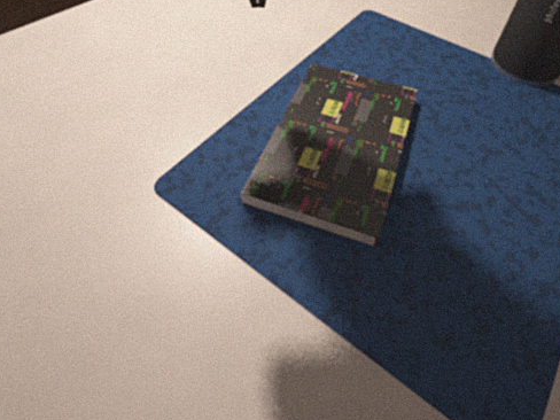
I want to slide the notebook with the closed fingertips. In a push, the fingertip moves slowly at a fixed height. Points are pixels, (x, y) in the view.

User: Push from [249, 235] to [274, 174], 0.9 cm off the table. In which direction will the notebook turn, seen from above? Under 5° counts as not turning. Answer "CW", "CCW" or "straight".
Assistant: CW
